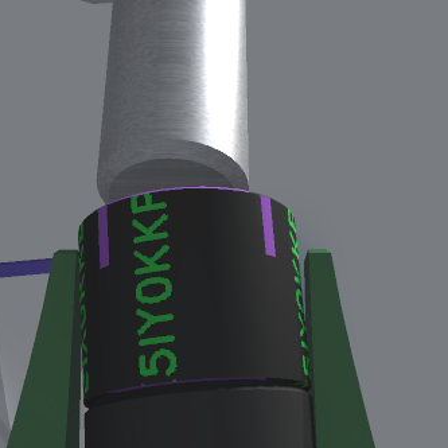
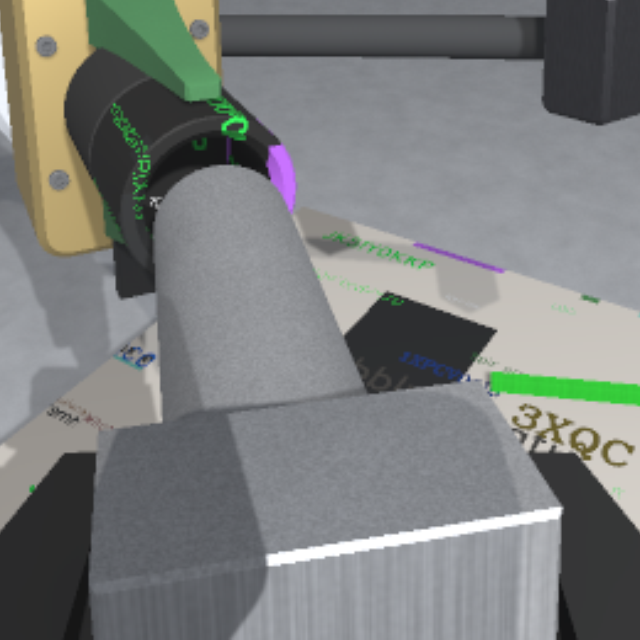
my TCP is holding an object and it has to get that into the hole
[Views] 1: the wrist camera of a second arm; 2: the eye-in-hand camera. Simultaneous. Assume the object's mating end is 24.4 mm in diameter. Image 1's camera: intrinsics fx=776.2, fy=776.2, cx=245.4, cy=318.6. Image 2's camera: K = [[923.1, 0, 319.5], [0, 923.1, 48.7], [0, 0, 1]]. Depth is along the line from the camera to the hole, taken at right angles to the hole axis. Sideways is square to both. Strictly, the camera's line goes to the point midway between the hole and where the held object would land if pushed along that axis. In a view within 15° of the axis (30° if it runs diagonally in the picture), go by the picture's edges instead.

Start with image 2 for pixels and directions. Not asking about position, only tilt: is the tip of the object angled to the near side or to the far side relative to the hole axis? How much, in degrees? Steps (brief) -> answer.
Tip at (221, 225)
50 mm back along its center line: (257, 379)
If it were straight, that would be at (342, 387)
The difference has a component of 53.3 px to the near side
At about 5.89 px/mm, that's 53.3 / 5.89 = 9.0 mm
Its rear end leans asin(9.0 / 50) = 10° that way, so its tip points to the far side
=> 10 degrees to the far side

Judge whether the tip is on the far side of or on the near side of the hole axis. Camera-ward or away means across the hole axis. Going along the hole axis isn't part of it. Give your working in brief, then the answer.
Image 2: tip at (221, 225), hole at (212, 203)
Image 1: tip at (172, 199), hole at (187, 229)
Let g be the gap along the axis, d the offset away from image 2's camera, and s the offset to the right in image 2
s ≈ -1.0 mm
In image 2 it looks 4.2 mm out along the axis: 0.51 g + 0.86 d = 4.2
In image 1 it looks 5.0 mm out along the axis: 0.94 g + 0.18 d + 0.3 s = 5.0
Solving: g = 5.3 mm, d = 1.7 mm
=> Far side

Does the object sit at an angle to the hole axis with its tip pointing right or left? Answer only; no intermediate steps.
Right
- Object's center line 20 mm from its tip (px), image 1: (176, 103)
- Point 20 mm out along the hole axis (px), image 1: (179, 115)
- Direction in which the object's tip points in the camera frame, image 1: [0.01, 0.89, -0.46]
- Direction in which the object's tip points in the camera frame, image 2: [-0.19, -0.21, 0.96]
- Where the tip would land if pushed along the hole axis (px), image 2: (212, 213)
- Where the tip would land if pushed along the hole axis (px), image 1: (174, 230)

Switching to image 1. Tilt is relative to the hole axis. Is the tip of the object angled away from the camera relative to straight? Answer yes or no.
no

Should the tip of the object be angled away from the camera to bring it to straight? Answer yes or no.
yes
